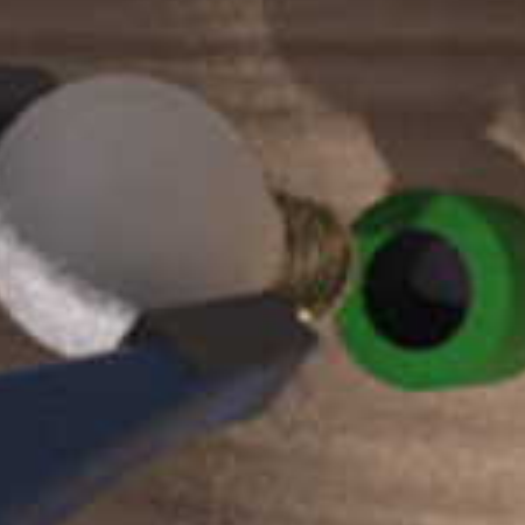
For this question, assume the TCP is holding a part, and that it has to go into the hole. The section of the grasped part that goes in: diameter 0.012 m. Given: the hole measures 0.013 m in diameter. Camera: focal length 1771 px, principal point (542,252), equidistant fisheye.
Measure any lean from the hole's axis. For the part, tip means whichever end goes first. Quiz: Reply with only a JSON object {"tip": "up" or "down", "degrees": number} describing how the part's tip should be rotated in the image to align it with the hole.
{"tip": "up", "degrees": 7}

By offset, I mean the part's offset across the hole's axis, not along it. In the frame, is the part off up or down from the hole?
up

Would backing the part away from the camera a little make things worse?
Yes

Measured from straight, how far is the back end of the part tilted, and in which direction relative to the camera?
7°, away from the camera

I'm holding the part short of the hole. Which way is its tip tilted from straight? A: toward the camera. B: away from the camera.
A
